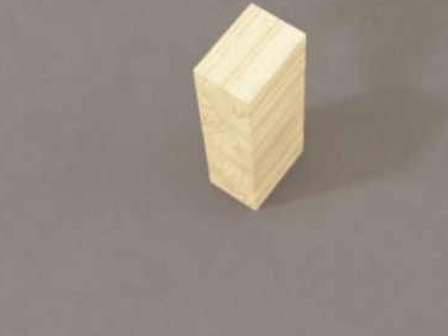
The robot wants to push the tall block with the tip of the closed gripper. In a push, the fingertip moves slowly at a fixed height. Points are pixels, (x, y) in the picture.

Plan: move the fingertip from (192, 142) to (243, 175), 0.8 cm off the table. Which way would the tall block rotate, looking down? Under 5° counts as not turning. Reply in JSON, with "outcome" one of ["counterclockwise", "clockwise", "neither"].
{"outcome": "counterclockwise"}
